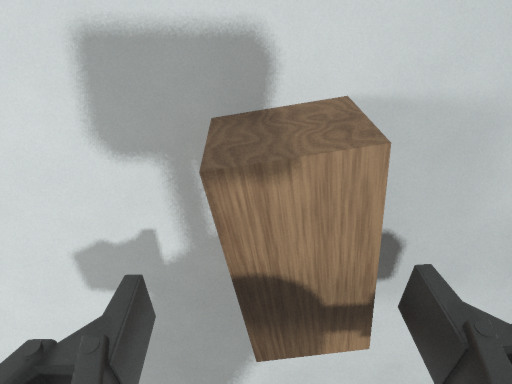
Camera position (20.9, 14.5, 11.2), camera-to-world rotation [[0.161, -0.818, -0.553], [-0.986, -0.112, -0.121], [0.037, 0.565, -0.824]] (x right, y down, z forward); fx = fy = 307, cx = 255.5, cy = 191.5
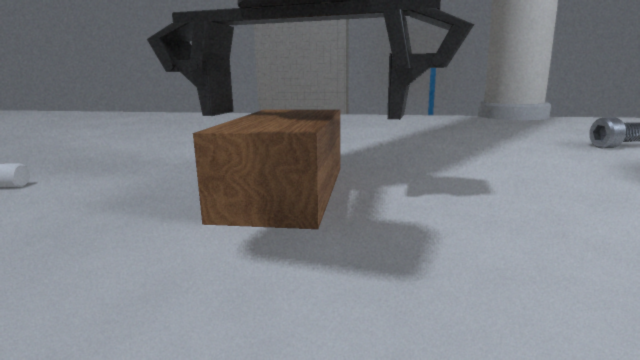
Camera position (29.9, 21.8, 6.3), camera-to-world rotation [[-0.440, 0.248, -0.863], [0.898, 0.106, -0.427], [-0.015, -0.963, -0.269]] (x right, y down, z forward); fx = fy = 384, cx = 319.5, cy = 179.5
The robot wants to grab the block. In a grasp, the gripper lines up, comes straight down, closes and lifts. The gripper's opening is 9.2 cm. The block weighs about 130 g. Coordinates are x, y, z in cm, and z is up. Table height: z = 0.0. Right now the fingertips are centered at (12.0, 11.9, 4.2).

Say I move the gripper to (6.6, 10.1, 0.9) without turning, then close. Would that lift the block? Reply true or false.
true

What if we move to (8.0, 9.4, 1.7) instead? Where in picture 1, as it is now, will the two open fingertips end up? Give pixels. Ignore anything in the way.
(215, 308) and (395, 301)
